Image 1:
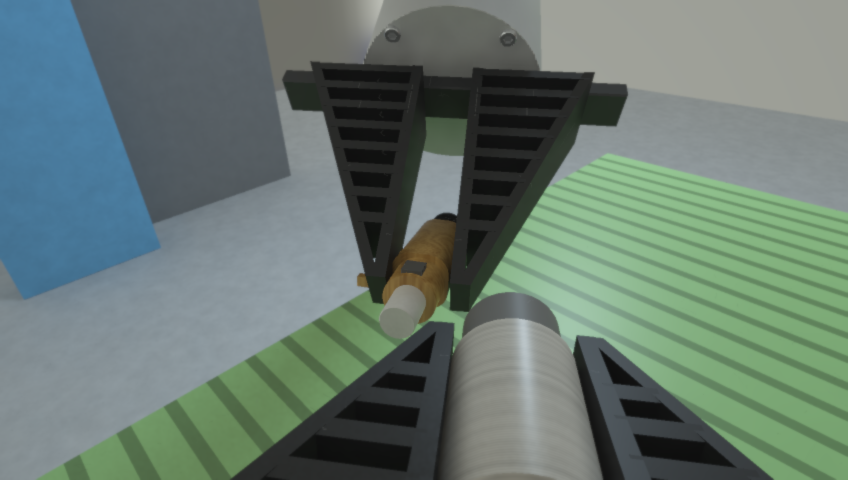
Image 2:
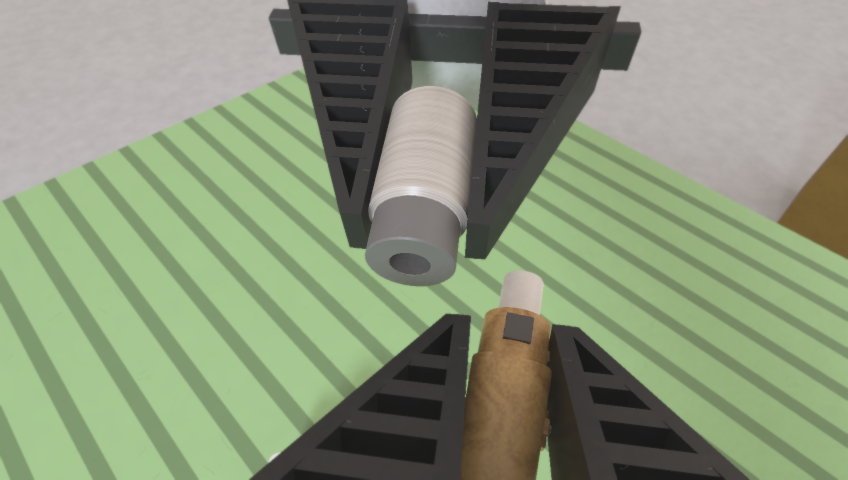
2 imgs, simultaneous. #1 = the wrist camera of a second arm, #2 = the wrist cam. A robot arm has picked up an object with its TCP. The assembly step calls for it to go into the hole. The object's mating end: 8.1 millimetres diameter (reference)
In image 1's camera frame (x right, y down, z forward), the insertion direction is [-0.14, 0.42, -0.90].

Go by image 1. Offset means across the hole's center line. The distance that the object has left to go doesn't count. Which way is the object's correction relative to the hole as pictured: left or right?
Right
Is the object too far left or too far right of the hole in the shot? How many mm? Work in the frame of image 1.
Left, 23.6 mm
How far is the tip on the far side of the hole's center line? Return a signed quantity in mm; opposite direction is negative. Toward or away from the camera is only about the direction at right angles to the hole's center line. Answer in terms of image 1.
+2.5
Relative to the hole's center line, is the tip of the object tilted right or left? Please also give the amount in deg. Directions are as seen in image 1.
7° left
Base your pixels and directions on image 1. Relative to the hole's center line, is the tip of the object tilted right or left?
Left
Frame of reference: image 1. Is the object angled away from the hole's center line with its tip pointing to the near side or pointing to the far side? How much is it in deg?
0°
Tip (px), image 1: [396, 323]
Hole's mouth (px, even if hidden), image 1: [510, 332]
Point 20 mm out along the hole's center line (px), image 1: [507, 283]
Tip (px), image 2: [523, 280]
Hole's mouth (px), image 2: [409, 264]
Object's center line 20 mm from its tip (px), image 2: [509, 373]
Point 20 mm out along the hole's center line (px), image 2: [394, 355]
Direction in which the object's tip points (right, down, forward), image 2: [0.24, -0.82, 0.53]
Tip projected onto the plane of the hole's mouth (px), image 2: [523, 277]
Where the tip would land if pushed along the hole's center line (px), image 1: [396, 325]
